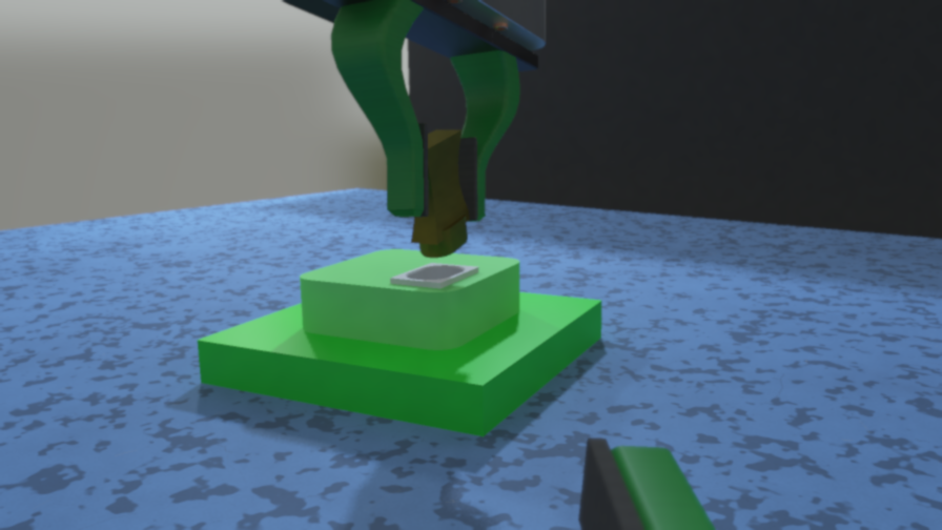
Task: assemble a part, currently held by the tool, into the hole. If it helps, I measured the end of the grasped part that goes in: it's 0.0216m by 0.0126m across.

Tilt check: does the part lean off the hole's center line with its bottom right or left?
right

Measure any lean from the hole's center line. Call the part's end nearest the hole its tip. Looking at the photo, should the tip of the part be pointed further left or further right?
It should be pointed further left.

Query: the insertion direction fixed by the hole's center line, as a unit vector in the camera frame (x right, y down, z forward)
[0.02, 0.98, 0.20]

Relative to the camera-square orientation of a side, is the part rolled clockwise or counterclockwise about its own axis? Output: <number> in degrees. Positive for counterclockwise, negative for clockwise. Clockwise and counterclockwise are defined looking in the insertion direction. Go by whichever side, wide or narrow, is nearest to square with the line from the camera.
-31

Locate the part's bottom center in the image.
[444, 247]

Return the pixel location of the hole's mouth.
[435, 272]

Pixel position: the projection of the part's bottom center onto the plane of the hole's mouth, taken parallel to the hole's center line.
[445, 273]

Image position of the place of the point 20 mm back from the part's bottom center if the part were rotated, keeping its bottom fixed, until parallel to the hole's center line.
[443, 189]

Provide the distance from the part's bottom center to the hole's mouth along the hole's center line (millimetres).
9

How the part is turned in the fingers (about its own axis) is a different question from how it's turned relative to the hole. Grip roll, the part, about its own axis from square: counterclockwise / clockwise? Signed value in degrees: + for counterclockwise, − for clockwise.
0

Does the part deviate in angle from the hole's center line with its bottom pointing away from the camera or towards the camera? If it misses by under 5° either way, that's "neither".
away

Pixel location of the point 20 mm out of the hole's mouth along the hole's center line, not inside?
[434, 216]

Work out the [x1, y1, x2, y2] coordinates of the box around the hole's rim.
[407, 265, 463, 279]

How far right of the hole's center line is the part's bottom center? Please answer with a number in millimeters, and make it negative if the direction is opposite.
3
